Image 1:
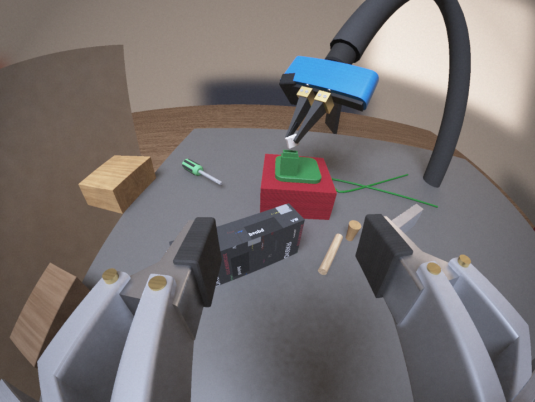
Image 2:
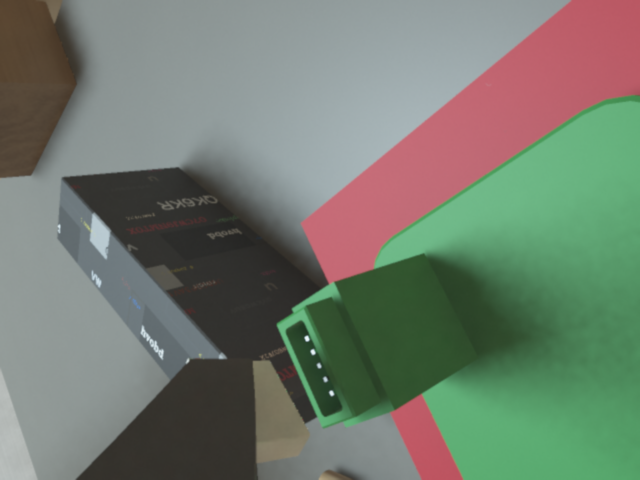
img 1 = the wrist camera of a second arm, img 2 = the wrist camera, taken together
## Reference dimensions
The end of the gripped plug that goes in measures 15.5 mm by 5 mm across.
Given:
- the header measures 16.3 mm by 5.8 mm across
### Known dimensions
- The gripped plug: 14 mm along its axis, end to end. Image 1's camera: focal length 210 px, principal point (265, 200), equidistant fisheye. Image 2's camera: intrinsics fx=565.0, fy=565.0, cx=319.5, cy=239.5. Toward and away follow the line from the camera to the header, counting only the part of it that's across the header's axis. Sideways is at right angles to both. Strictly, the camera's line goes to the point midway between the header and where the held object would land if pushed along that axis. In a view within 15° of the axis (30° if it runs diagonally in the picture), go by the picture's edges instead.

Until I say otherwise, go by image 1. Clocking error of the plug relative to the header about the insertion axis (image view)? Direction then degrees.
CCW 28.5 deg
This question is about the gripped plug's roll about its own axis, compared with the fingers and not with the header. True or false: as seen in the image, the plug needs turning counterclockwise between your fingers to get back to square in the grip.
True
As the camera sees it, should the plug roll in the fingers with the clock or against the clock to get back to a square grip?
against the clock
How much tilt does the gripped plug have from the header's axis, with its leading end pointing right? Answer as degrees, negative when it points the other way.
16.0
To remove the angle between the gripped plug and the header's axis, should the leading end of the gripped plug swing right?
no
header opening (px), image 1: (290, 151)
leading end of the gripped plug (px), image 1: (293, 146)
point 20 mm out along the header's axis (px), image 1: (291, 137)
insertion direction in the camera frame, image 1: [-0.03, 0.79, 0.61]
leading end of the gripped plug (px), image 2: (283, 405)
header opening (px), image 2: (312, 368)
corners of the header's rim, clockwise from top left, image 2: (284, 330), (302, 318), (344, 410), (323, 418)
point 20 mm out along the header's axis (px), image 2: (215, 413)
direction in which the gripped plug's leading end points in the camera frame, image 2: [0.79, 0.08, 0.60]
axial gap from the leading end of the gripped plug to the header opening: 8 mm
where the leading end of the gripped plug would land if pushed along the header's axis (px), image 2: (319, 387)
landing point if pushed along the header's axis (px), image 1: (292, 151)
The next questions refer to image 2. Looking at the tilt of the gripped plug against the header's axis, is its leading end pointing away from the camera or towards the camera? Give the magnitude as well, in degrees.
towards, 0.7°
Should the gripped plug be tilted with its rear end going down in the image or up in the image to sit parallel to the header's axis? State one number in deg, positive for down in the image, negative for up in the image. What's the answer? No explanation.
16.1
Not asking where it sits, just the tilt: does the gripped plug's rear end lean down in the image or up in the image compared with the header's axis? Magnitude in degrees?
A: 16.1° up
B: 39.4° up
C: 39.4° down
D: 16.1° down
A
